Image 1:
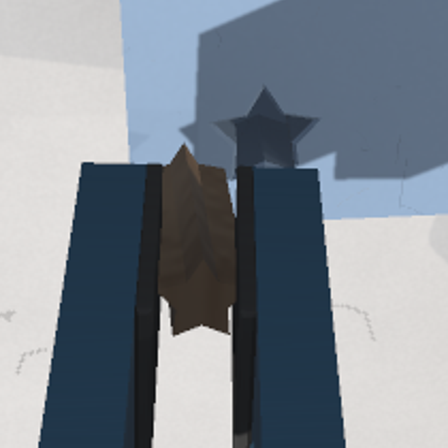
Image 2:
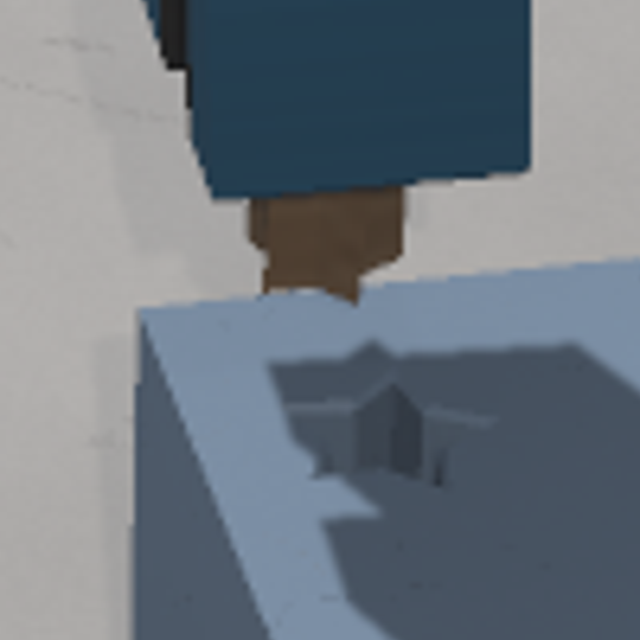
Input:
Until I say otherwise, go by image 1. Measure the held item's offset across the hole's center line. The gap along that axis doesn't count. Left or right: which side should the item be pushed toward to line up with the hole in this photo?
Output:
right
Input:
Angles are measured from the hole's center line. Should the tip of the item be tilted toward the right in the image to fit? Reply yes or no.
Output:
yes
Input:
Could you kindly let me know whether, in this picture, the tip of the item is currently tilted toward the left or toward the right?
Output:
The tip is tilted toward the left.
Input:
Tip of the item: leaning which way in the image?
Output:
Left
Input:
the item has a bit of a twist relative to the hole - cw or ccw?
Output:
cw
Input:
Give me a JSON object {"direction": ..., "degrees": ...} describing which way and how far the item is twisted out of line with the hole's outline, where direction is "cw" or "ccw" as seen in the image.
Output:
{"direction": "cw", "degrees": 3}
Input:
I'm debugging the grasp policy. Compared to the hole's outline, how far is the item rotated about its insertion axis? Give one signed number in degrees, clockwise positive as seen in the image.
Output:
3°
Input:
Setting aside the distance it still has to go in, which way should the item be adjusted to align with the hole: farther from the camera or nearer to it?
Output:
Nearer
